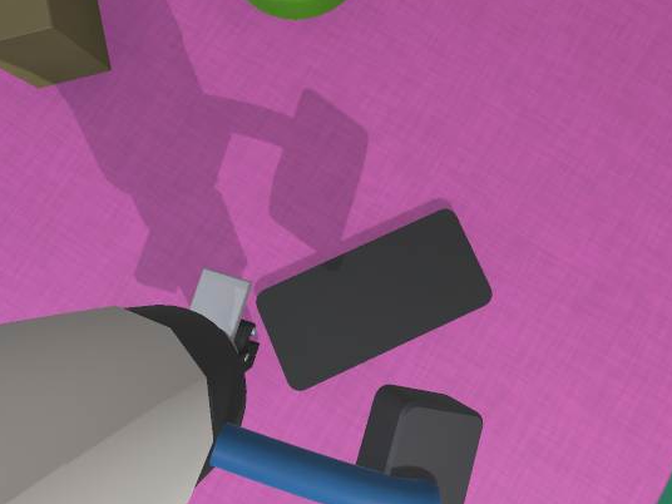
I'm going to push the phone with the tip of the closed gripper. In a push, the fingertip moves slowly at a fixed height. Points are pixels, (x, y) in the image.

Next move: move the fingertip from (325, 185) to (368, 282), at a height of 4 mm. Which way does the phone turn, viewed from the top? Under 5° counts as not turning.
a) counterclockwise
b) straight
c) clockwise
b

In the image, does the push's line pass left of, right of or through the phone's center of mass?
Through it

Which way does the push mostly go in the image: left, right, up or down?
down
